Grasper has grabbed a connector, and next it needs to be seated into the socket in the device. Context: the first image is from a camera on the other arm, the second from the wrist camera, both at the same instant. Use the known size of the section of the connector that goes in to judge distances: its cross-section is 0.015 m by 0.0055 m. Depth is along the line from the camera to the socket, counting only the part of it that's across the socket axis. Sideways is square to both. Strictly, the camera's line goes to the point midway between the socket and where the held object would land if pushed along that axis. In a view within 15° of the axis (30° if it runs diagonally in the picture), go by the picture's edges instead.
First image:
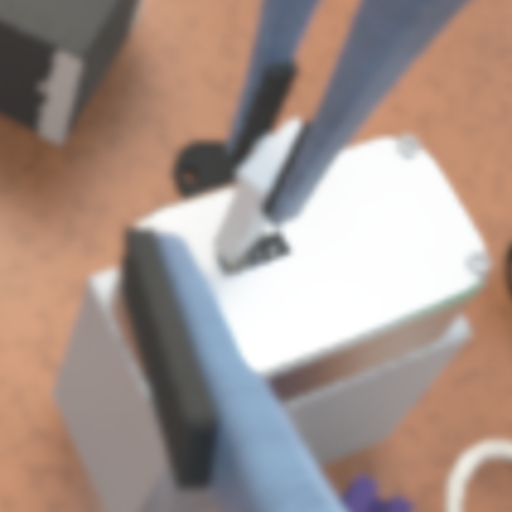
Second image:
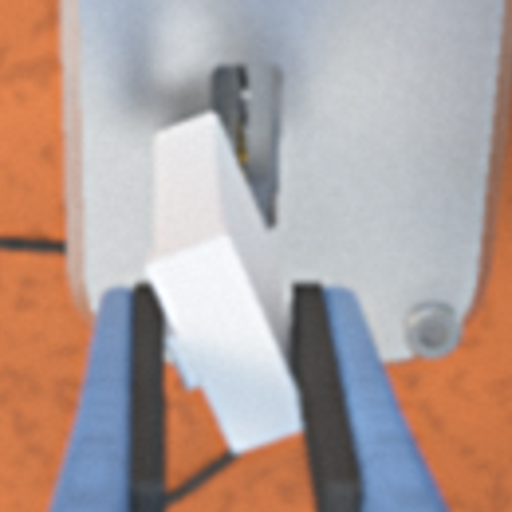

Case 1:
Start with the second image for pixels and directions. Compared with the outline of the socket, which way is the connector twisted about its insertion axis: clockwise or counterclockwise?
It's twisted counterclockwise.
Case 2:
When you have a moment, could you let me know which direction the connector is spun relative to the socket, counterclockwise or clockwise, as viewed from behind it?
Counterclockwise
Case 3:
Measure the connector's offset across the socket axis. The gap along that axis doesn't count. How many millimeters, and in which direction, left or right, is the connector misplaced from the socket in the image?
2.8 mm, left
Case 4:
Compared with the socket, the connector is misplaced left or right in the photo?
Left
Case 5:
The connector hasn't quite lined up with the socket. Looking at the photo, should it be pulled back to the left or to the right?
It should be pulled back to the right.
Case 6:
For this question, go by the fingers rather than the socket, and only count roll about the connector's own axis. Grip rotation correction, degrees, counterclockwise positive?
-22.8°
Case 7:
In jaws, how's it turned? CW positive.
-22.8°
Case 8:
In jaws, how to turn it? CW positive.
+22.8°
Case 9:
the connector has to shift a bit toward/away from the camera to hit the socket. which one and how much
toward, 1.9 mm
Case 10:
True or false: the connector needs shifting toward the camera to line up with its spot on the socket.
True
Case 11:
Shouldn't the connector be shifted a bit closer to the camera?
Yes
